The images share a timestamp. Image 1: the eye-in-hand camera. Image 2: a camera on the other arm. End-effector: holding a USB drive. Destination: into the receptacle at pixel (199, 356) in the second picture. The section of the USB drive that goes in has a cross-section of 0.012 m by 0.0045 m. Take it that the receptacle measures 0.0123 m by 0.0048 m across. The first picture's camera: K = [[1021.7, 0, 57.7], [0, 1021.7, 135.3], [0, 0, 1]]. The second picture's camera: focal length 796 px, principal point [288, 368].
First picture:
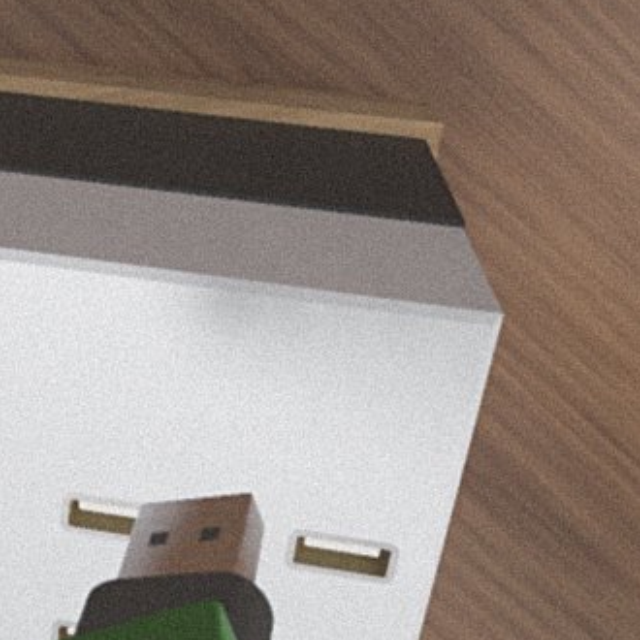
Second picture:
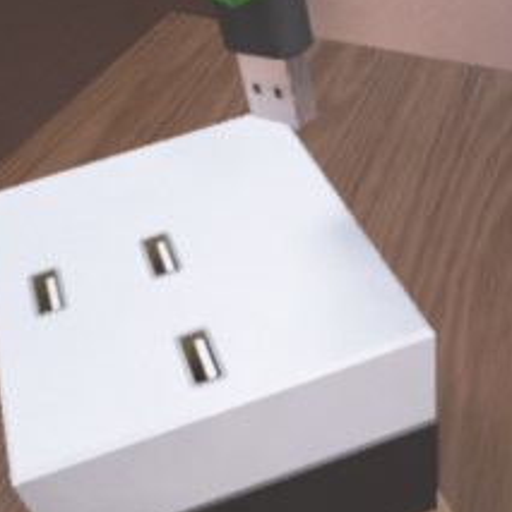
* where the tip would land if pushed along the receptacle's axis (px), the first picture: [208, 363]
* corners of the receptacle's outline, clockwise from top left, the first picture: [297, 534], [392, 550], [385, 578], [292, 562]
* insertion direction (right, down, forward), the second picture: [0.13, 0.66, 0.74]
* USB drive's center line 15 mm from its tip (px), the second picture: [264, 28]
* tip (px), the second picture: [284, 117]
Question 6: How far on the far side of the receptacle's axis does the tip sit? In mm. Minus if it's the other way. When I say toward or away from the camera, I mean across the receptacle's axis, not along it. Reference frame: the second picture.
24.9
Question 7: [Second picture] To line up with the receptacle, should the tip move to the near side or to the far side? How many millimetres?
near side, 24.9 mm
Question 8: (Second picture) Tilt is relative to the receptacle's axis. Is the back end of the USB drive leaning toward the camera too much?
No
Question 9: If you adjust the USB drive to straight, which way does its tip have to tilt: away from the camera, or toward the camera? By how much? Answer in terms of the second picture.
Away from the camera, 8 degrees
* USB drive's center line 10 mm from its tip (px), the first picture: [183, 588]
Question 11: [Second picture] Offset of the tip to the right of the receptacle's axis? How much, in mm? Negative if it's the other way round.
23.3
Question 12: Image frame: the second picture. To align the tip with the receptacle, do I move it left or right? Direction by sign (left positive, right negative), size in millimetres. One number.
23.3
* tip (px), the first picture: [202, 514]
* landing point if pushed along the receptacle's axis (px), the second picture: [303, 240]
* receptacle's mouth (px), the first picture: [341, 556]
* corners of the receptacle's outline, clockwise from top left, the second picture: [178, 338], [203, 329], [222, 375], [195, 385]
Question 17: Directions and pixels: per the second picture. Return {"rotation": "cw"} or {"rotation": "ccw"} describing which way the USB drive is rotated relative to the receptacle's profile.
{"rotation": "ccw"}
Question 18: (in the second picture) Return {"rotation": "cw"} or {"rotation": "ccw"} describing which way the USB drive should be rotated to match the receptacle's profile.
{"rotation": "cw"}
